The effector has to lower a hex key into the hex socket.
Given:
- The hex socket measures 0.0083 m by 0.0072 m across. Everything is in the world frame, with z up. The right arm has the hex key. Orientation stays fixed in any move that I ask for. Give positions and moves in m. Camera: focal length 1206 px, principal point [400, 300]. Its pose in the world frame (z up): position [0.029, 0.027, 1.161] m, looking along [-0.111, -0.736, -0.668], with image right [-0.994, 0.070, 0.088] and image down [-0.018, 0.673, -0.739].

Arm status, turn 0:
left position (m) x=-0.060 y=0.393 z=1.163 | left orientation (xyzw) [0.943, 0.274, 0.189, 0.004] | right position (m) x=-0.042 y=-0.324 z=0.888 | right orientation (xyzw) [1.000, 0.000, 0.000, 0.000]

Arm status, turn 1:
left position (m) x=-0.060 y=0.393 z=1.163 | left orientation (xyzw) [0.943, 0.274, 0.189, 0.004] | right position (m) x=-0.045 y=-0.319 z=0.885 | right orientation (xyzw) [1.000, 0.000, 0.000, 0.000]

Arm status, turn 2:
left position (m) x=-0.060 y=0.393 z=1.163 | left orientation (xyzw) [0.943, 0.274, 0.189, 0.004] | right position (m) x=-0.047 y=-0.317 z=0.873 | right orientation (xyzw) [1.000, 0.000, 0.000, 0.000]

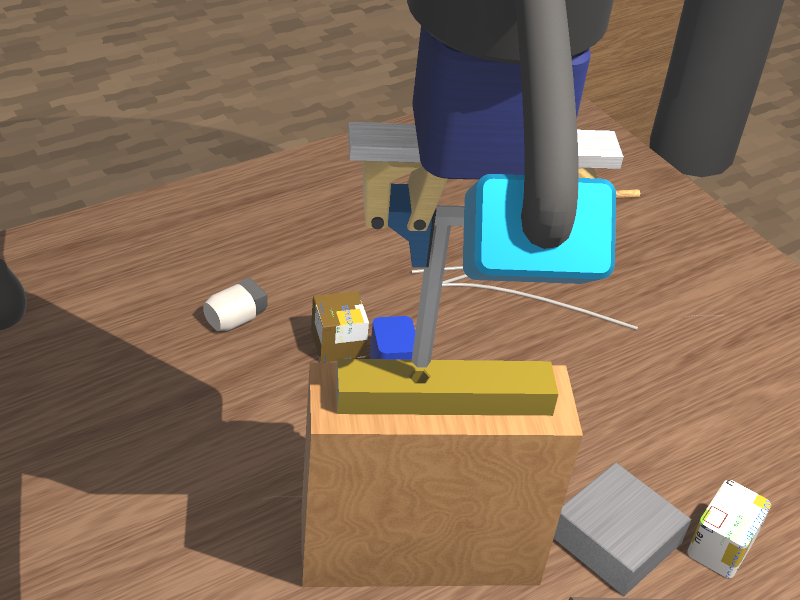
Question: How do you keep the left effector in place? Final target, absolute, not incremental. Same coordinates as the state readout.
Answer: x=-0.060 y=0.393 z=1.163
